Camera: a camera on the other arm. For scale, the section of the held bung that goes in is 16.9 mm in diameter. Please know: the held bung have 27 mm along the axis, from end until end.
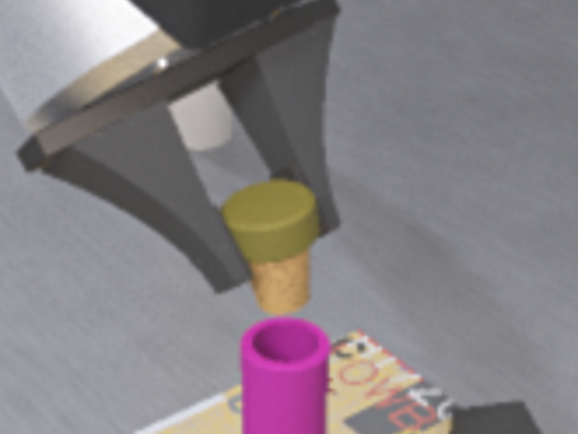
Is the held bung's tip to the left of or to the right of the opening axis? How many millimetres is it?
0.6 mm left
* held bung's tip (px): [283, 299]
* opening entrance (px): [285, 342]
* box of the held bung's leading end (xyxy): [257, 285, 310, 314]
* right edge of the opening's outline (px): [319, 343]
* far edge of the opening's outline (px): [285, 322]
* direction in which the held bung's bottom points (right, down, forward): [0.14, 0.72, 0.68]
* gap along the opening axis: 13.1 mm
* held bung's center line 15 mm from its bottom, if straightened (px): [284, 248]
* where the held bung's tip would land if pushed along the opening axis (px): [283, 341]
